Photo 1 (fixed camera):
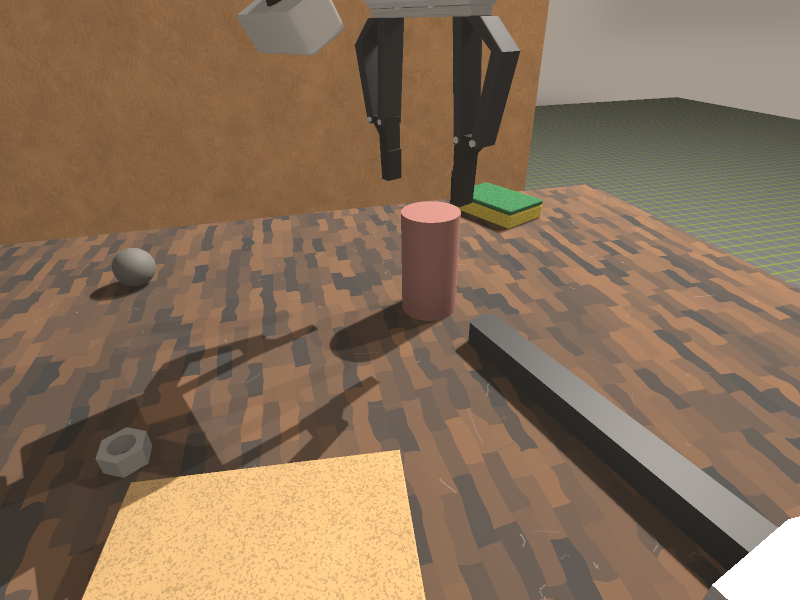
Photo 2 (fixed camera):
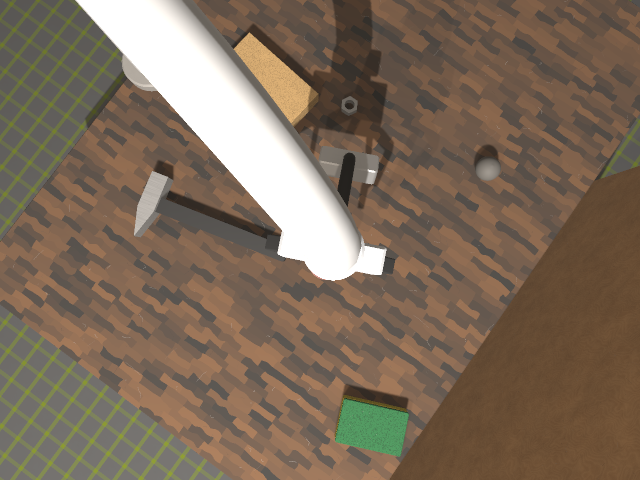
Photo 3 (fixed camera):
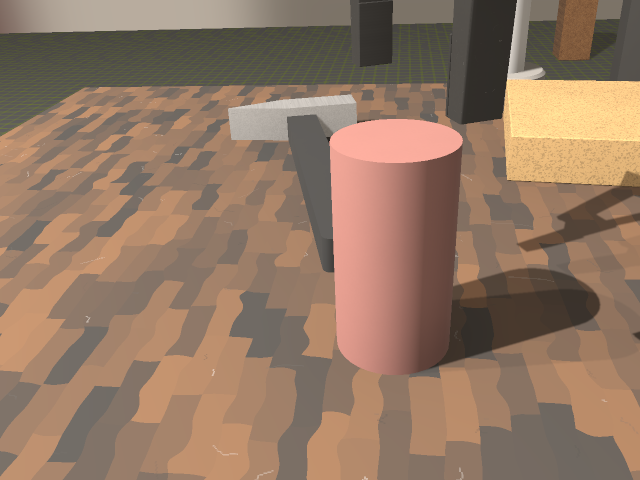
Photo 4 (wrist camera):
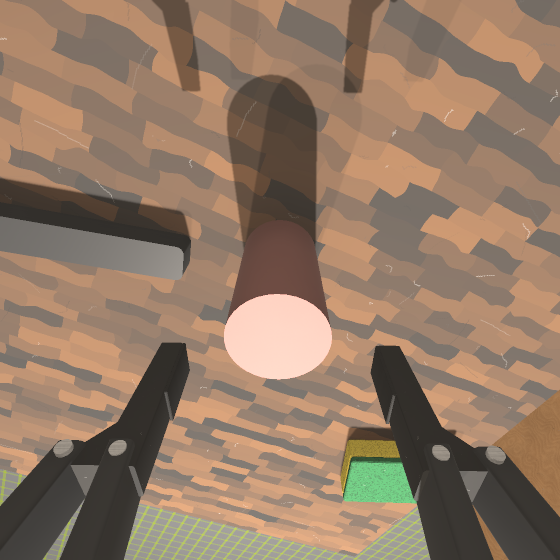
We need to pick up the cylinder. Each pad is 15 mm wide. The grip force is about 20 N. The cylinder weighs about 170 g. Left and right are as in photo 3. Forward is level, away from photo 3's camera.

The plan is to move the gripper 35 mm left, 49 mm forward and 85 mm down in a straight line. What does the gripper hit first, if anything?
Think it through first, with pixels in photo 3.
Path of the gripper's tip: (414, 85) to (327, 230)
Height above the table: 116 mm to 31 mm
After 25 mm, a finger hits the cylinder at (426, 161).
Answer: The cylinder
